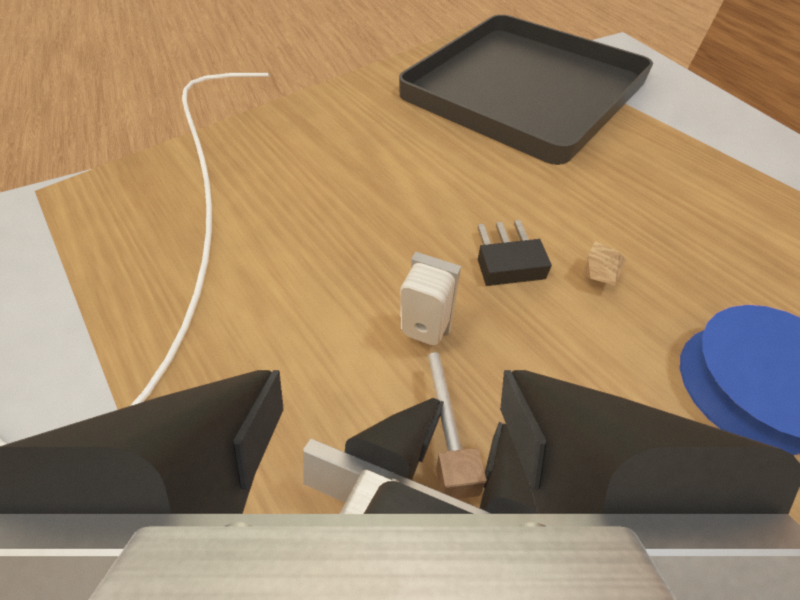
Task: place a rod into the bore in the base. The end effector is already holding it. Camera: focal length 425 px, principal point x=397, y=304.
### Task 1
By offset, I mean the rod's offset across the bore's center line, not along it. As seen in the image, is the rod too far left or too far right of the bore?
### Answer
Too far right

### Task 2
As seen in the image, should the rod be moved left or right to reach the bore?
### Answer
Left

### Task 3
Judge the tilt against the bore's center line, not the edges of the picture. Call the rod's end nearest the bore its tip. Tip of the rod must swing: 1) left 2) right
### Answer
2

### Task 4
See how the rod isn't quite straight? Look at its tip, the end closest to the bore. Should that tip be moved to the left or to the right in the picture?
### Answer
Right

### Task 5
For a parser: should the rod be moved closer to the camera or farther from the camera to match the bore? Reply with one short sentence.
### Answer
It should be moved closer to the camera.

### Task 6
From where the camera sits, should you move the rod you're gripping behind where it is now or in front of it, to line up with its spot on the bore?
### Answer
In front

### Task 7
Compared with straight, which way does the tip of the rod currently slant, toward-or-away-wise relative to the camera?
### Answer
Away from the camera
